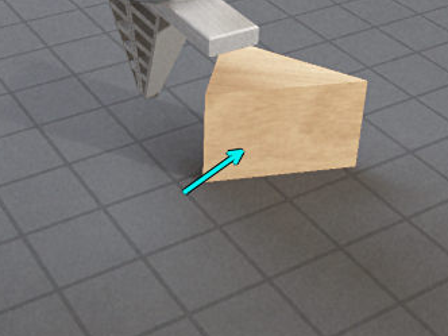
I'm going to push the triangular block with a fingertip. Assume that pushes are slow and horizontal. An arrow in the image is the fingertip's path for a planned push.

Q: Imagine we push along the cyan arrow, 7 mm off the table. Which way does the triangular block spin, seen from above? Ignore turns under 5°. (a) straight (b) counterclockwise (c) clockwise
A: c
